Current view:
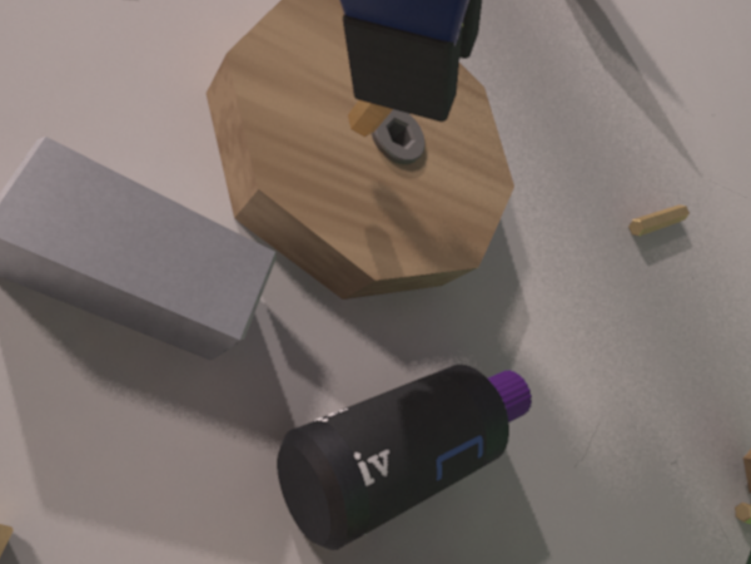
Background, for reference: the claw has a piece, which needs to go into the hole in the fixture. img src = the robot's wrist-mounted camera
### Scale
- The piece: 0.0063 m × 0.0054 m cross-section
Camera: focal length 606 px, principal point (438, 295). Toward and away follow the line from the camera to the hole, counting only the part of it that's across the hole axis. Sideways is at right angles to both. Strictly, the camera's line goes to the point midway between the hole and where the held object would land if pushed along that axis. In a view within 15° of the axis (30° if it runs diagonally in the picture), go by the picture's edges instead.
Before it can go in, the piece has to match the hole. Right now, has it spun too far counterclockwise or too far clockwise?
clockwise
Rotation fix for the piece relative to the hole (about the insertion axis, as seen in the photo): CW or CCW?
CCW
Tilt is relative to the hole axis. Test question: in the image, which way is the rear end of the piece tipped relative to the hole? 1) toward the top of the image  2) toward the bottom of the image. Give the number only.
1
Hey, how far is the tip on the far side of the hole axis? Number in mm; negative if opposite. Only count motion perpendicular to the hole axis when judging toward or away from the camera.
-14.1
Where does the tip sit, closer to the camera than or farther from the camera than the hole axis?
closer
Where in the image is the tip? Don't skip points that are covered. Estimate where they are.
(360, 124)
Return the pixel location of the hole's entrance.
(401, 133)
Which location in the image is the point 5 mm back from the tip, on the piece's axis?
(371, 110)
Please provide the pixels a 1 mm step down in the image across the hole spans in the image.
4.5
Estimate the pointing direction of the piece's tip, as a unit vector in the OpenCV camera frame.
[-0.52, 0.30, 0.80]
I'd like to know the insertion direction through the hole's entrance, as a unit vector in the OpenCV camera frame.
[-0.57, 0.28, 0.77]
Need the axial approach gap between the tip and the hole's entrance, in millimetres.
7.4 mm
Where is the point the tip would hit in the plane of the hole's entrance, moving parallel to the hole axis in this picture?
(343, 141)
